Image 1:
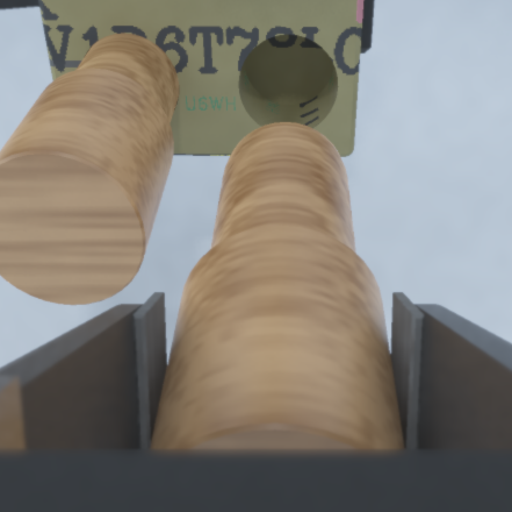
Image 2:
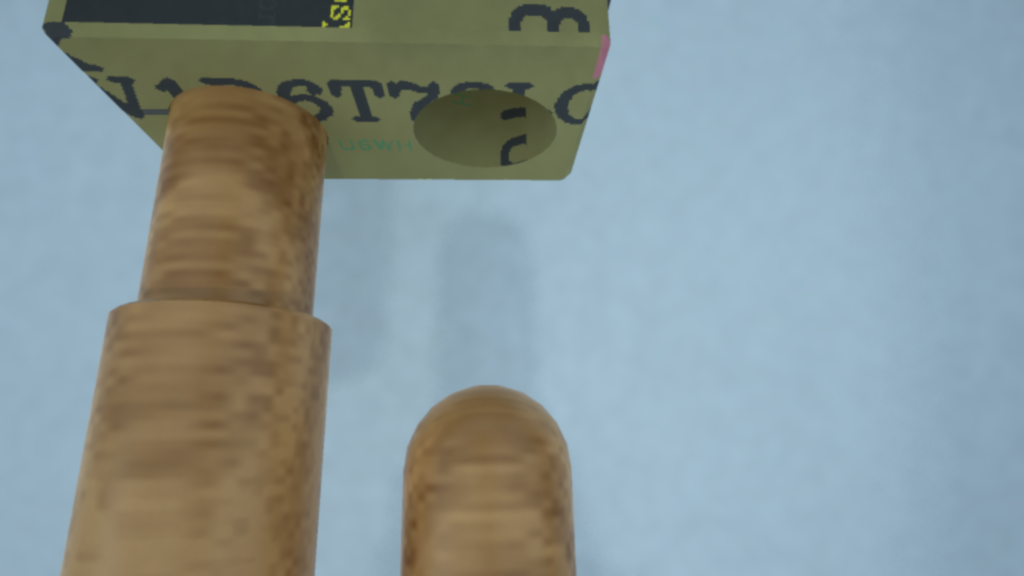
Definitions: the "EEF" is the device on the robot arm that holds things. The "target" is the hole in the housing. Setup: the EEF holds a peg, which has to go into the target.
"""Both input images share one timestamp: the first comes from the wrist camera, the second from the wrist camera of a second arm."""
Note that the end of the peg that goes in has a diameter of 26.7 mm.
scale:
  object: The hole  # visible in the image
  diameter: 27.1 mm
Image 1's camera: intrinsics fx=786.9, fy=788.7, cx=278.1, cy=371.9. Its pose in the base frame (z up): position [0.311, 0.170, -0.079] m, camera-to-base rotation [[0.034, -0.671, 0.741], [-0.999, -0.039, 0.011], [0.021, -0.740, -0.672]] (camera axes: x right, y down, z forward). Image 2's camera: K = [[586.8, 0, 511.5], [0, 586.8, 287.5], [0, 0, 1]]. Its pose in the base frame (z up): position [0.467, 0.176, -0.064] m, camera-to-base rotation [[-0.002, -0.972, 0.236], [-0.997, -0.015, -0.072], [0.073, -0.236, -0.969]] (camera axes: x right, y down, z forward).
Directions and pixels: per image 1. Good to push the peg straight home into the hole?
Yes. It's lined up and straight, so push it straight in.
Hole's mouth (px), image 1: [288, 86]
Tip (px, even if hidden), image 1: [285, 161]
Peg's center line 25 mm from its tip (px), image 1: [284, 214]
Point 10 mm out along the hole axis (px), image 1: [287, 99]
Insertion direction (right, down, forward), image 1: [0.02, -0.63, 0.78]
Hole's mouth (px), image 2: [485, 132]
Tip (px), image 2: [487, 386]
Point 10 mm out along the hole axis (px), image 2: [485, 180]
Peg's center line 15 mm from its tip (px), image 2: [487, 481]
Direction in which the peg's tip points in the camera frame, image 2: [-0.02, -0.96, 0.29]
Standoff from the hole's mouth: 47.9 mm
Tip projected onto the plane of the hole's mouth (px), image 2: [485, 133]
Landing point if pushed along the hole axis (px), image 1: [288, 87]

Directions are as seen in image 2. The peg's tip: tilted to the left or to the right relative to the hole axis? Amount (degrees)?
0.1 degrees left
